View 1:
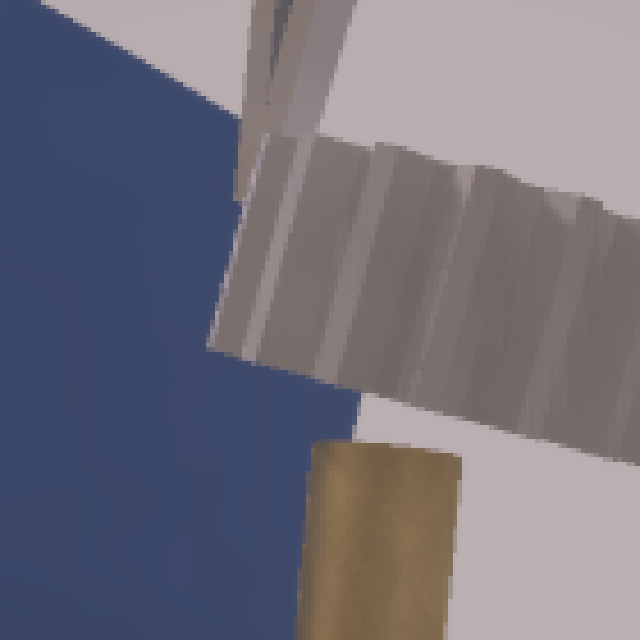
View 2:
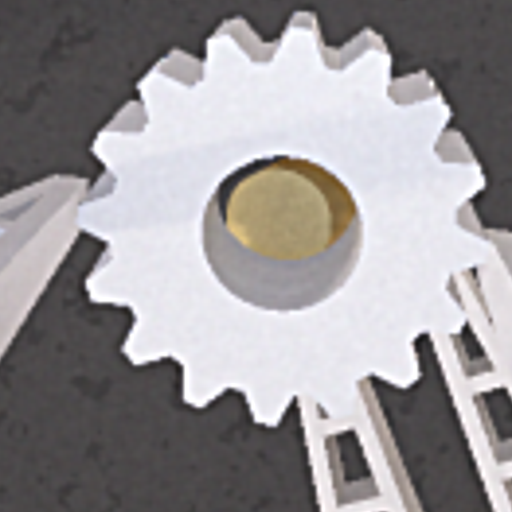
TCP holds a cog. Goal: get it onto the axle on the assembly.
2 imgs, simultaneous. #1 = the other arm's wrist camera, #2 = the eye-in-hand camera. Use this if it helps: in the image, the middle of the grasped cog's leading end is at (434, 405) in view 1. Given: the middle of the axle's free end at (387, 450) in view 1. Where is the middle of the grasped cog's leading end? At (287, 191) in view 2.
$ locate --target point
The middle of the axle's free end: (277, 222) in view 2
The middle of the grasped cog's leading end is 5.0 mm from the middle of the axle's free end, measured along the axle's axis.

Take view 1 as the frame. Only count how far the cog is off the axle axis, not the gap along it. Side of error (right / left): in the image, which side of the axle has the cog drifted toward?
Right
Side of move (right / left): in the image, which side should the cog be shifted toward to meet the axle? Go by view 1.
Left
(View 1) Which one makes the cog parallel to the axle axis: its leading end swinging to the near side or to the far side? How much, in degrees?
8.4 deg to the near side
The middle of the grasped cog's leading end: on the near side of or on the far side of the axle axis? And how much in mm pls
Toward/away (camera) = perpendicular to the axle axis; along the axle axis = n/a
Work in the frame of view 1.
4 mm to the far side
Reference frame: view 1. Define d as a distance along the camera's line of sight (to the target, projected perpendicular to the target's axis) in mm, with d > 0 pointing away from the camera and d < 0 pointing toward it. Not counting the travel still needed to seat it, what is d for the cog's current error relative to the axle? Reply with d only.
4
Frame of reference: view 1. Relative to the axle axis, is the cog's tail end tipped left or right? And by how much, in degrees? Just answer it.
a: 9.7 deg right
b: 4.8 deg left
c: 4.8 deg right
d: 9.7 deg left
a
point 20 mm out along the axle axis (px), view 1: (408, 234)
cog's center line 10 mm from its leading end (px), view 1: (462, 301)
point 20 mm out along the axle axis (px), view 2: (233, 253)
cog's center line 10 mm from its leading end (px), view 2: (285, 212)
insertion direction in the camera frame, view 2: [0.16, -0.13, 0.98]
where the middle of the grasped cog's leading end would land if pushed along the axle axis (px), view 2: (297, 186)
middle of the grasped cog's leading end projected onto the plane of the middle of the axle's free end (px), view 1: (429, 458)
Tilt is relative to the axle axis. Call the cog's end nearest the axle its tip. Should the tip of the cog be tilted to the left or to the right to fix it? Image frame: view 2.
The tip should be tilted to the right.
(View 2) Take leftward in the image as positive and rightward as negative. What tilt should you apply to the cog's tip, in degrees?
-11.8°
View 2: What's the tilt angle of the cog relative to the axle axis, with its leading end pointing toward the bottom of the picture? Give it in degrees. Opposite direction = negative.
-4.8
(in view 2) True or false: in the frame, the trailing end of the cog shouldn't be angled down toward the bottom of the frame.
True
